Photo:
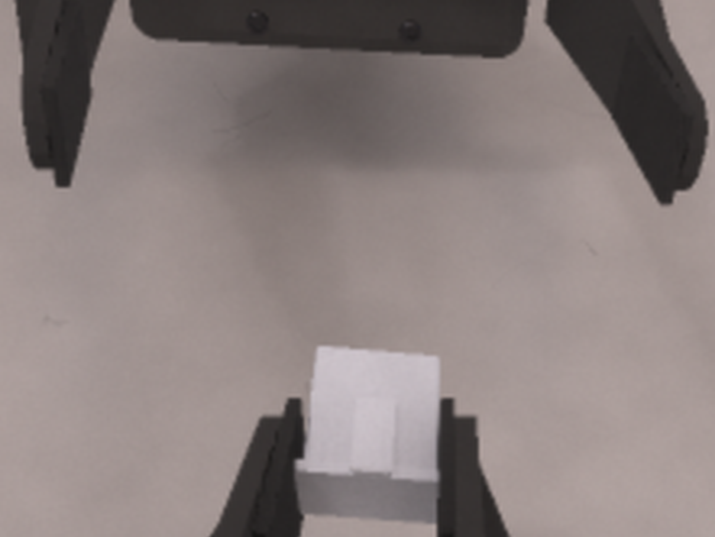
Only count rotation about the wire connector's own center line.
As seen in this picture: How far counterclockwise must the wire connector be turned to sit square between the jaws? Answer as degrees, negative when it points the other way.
7
